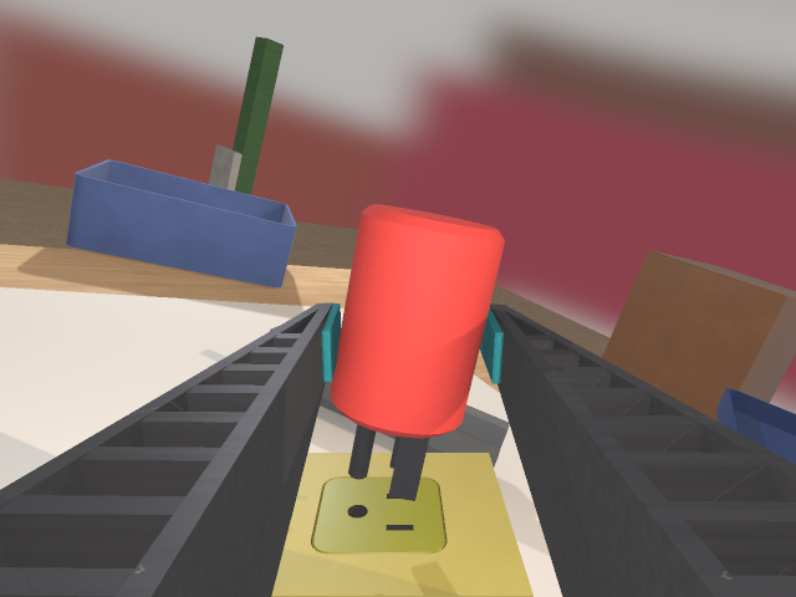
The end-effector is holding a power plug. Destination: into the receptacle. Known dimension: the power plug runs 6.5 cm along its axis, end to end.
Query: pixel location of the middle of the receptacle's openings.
(380, 511)
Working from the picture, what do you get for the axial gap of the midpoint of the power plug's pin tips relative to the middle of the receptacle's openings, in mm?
14 mm
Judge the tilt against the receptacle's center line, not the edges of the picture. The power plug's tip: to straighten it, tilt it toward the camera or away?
Away, by 2°.
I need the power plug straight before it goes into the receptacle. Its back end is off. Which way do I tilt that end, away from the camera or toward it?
Toward the camera.
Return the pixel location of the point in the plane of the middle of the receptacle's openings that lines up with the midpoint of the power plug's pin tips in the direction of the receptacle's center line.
(381, 526)
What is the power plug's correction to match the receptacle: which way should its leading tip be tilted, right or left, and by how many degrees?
Right, 11 degrees
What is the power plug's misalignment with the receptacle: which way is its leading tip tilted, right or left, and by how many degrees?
Left, 11 degrees
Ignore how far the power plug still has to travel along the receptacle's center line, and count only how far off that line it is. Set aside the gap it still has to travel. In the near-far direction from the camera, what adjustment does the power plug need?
Move it farther from the camera.
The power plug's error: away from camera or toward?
Toward the camera.
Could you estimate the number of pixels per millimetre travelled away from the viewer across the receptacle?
2.5
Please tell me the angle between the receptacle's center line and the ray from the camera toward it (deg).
53°
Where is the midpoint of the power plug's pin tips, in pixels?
(381, 479)
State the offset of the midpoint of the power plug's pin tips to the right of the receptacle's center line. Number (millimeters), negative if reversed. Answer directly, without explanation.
0
